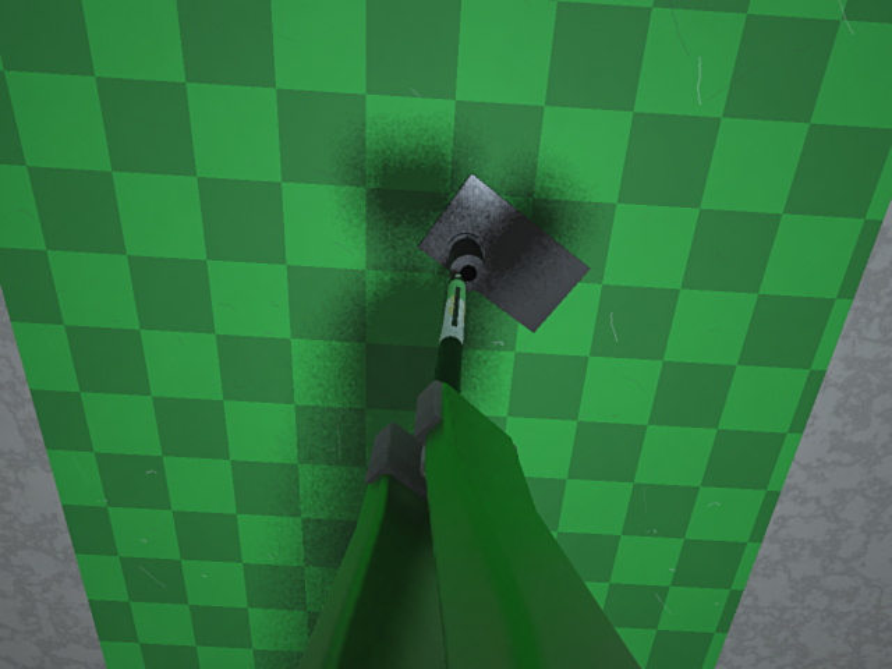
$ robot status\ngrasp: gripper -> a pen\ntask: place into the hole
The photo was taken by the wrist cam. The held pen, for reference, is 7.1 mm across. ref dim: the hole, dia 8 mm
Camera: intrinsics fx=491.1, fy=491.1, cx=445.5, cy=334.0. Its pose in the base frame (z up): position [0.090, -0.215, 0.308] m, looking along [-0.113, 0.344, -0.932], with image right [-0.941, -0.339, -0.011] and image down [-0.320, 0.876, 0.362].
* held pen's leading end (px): (458, 274)
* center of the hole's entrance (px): (468, 273)
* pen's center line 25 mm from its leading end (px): (456, 292)
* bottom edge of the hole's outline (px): (468, 281)
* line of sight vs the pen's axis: 17°
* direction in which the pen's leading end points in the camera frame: [0.05, -0.40, 0.91]
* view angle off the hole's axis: 14°
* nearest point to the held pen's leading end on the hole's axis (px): (469, 280)
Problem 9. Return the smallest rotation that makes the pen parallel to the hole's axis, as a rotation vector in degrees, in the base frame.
[3, -1, 0]
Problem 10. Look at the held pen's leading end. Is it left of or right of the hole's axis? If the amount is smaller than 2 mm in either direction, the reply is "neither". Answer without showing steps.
left
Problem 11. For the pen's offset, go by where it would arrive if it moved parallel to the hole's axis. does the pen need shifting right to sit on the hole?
yes
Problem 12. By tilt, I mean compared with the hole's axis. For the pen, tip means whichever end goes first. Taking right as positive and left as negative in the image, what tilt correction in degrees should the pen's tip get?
-2°
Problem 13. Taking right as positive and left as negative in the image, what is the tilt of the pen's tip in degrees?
2°
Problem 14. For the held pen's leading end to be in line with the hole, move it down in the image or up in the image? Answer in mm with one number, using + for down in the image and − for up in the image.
3.0
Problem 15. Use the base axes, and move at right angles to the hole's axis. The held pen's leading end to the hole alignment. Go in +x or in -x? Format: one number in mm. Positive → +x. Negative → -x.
-5.5
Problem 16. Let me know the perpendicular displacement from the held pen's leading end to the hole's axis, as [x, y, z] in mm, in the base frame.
[-5.5, 1.2, 0.0]
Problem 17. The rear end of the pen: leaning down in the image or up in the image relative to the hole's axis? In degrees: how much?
3° down
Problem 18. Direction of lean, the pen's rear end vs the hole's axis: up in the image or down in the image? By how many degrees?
3° down
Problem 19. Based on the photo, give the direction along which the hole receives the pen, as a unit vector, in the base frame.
[0.00, 0.00, -1.00]
